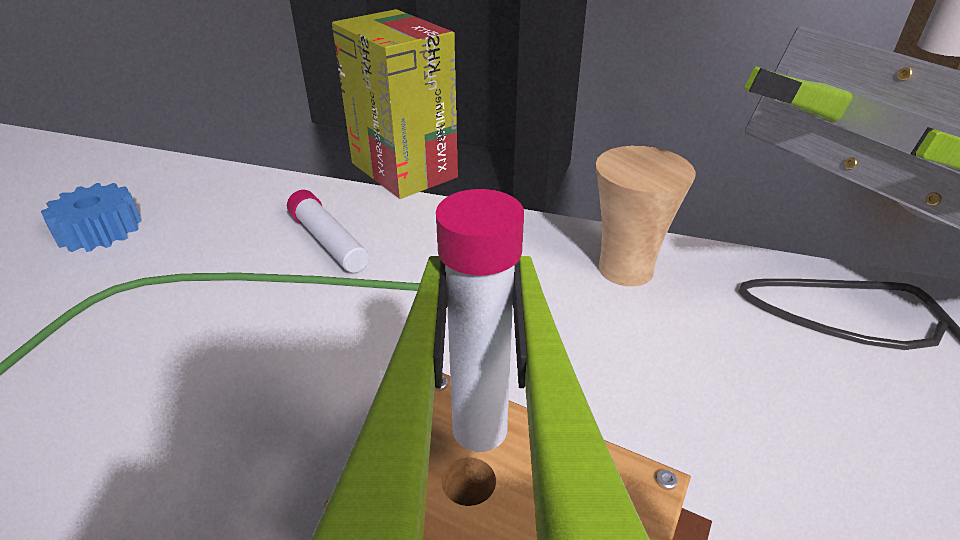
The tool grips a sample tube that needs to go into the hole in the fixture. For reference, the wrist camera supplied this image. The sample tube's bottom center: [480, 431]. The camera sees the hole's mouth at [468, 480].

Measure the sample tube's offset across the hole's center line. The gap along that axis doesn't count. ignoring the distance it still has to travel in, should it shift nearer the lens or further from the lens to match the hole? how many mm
nearer the lens, 2.3 mm

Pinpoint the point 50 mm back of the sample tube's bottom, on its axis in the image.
[480, 273]

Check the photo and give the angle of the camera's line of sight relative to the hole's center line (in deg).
33°

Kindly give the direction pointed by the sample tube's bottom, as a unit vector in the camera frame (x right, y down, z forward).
[0.00, 0.79, 0.61]

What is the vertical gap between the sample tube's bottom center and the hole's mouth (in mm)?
18.0 mm

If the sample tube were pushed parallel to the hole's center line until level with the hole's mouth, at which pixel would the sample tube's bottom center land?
[480, 473]

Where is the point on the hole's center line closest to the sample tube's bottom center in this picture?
[468, 438]

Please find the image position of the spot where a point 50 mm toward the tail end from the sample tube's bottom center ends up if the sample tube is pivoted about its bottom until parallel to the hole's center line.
[480, 273]

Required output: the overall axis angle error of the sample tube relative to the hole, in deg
0°
